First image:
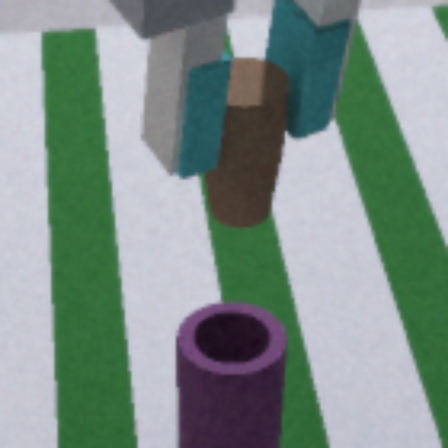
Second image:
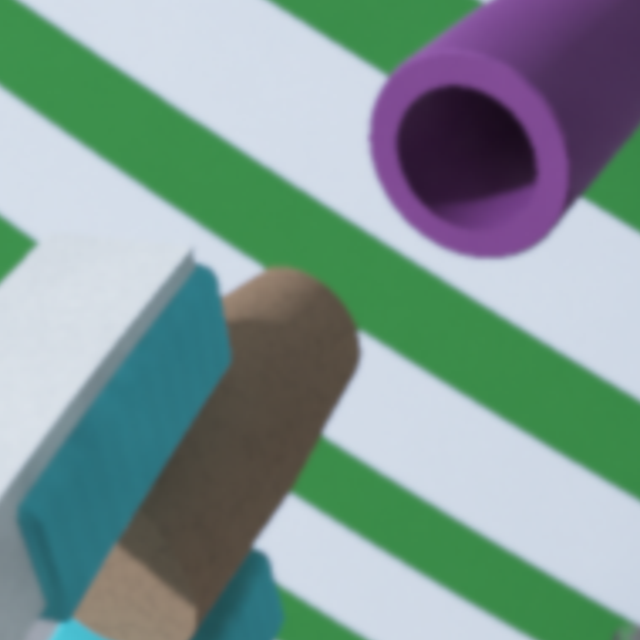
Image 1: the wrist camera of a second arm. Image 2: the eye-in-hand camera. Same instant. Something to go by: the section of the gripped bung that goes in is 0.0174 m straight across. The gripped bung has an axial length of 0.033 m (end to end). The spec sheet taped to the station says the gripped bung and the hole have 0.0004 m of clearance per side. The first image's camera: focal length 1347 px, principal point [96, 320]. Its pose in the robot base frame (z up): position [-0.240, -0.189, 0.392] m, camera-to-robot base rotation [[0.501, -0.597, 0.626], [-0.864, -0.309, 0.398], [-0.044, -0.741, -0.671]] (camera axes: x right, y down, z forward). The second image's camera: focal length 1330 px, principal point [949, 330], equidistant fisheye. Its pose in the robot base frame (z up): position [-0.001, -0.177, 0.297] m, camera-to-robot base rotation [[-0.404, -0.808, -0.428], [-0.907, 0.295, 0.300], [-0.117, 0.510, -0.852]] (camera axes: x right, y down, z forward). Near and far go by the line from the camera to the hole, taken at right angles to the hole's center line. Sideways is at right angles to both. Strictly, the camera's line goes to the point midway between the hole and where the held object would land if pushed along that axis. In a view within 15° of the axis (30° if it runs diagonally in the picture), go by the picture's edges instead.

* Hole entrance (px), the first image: [231, 337]
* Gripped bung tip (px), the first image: [239, 209]
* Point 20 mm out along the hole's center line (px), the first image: [233, 273]
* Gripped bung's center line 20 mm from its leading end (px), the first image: [242, 133]
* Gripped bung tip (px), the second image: [299, 331]
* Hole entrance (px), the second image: [465, 159]
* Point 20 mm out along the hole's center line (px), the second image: [384, 239]
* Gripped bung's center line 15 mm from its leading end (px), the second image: [212, 425]
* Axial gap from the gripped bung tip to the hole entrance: 38.7 mm
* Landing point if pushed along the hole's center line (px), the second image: [472, 156]
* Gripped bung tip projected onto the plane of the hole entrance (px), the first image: [235, 338]
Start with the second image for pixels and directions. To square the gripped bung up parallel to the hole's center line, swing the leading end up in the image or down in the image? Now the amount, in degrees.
0°
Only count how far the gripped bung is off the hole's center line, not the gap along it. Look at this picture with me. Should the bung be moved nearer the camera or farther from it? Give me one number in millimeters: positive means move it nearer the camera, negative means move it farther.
-0.9 mm
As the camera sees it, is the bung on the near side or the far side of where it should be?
the near side
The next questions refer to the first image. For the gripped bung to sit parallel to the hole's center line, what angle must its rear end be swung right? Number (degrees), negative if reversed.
0
